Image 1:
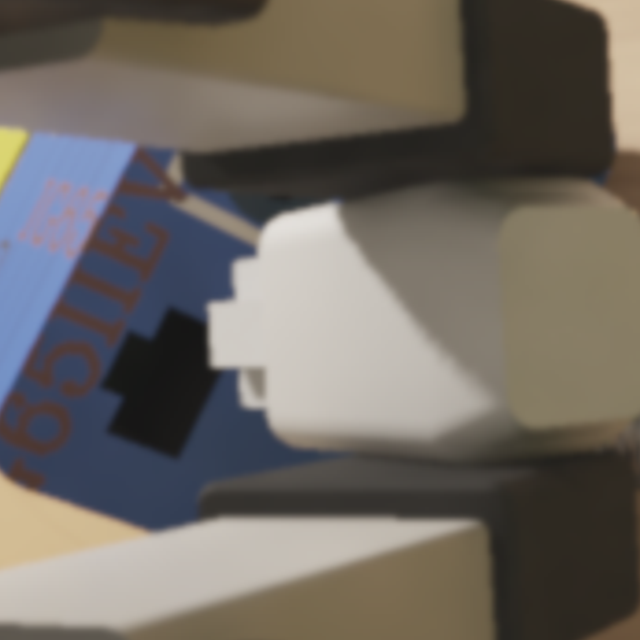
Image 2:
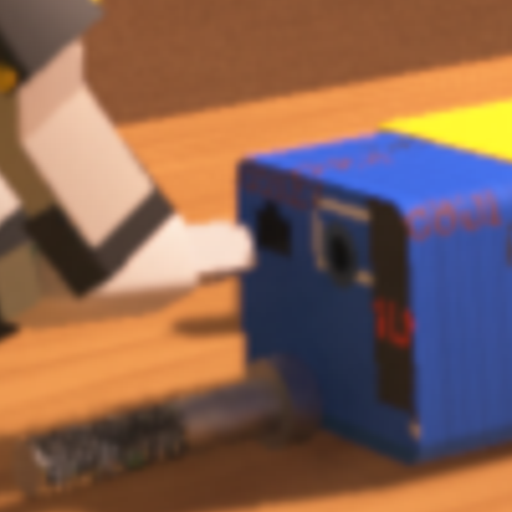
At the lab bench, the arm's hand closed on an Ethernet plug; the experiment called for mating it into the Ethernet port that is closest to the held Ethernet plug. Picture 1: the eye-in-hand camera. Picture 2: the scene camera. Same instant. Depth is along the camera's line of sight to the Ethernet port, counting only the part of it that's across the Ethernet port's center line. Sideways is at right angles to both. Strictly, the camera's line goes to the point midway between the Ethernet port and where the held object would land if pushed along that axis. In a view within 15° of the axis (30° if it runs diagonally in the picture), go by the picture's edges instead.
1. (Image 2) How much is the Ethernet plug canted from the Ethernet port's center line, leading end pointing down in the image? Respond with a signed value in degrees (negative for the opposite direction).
3
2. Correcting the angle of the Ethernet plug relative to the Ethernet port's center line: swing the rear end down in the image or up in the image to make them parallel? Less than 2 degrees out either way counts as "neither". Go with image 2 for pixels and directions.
Down
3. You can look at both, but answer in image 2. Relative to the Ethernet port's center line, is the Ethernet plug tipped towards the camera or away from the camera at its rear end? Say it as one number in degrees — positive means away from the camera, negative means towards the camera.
-9
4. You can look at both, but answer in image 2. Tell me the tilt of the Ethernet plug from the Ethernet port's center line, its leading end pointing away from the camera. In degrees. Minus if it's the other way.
9
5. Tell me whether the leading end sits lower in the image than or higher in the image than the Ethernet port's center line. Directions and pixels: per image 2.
Lower
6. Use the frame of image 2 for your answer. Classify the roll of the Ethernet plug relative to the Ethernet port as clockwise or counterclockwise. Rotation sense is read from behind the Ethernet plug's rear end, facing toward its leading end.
Counterclockwise
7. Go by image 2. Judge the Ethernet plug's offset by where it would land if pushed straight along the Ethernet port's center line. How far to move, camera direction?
7.0 mm away from the camera.
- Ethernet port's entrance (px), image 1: (173, 383)
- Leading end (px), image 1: (276, 331)
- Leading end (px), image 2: (232, 256)
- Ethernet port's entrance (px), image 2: (273, 233)
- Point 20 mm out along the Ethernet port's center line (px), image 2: (177, 251)
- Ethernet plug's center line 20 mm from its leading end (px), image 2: (142, 267)
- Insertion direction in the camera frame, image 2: [0.86, -0.03, 0.51]
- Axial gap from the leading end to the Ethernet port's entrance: 13.2 mm
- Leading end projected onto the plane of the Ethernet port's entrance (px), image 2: (295, 244)
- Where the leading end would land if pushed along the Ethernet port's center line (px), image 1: (218, 310)
